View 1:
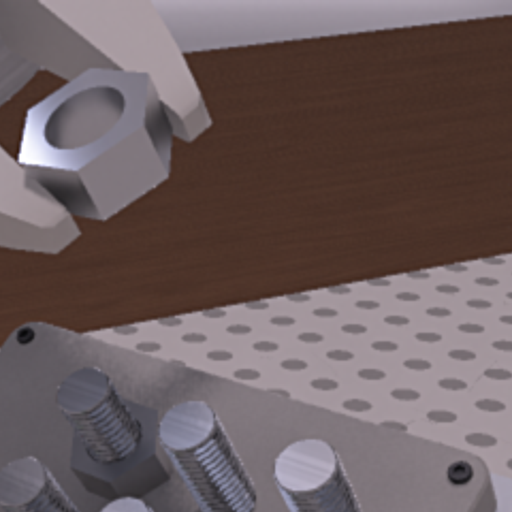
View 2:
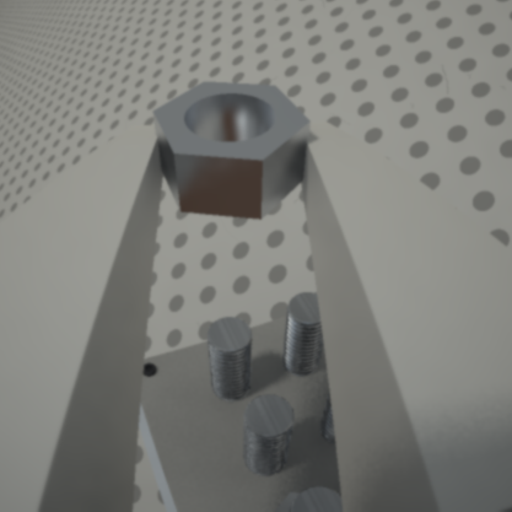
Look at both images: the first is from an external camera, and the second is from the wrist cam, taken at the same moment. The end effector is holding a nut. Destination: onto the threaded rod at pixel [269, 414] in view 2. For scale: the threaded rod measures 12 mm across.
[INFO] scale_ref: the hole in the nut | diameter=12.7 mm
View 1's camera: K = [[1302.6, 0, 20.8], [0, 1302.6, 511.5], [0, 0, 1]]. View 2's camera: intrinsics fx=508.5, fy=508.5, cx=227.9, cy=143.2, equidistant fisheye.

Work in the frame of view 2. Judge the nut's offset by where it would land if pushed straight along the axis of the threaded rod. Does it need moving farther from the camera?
No.
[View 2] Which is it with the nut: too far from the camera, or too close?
Too far from the camera, 5.6 mm.
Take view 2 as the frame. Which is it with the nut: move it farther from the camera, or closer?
Move it closer to the camera, 5.6 mm.
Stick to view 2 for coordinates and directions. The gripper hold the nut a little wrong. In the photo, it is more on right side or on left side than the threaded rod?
Left side
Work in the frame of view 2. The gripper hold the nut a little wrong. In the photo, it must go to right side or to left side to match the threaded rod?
Right side
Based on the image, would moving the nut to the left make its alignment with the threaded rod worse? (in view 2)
Yes
